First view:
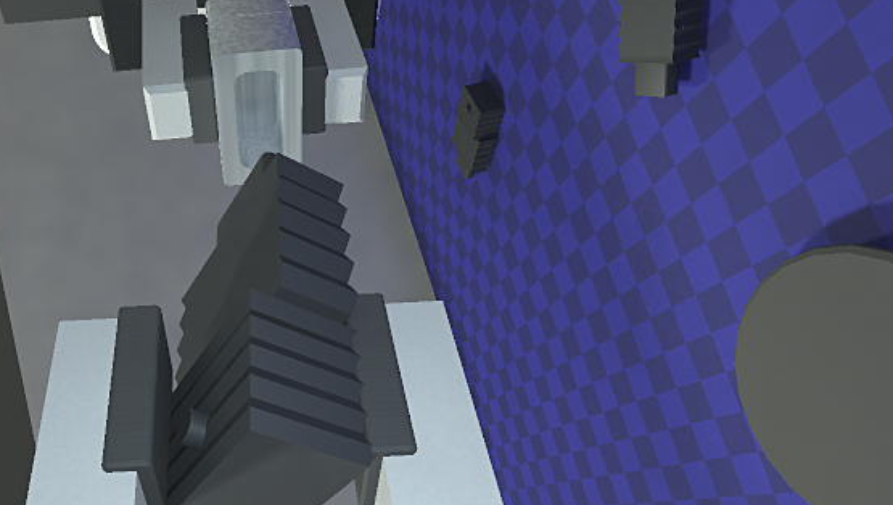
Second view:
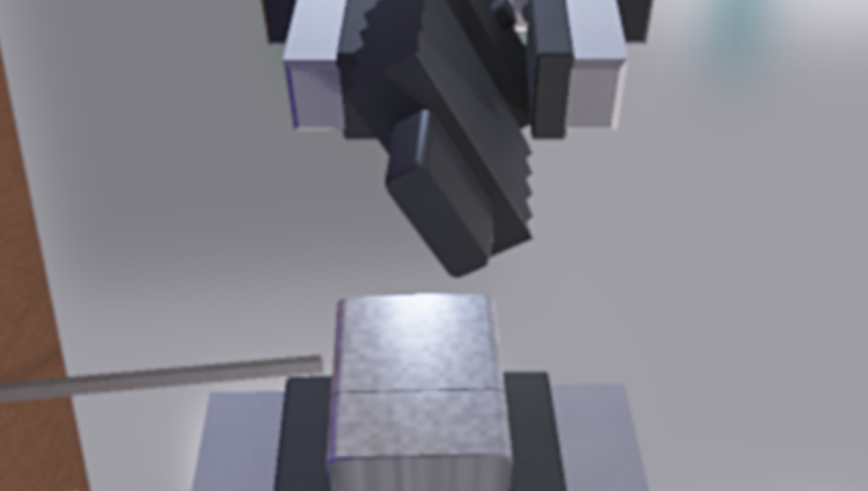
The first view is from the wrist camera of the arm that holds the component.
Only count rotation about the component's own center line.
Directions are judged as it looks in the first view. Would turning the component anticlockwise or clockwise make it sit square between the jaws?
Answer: anticlockwise
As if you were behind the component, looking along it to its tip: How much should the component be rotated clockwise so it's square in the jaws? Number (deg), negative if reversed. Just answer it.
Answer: -31
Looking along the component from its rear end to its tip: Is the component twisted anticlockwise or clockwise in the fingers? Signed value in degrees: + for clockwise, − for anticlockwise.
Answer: 31
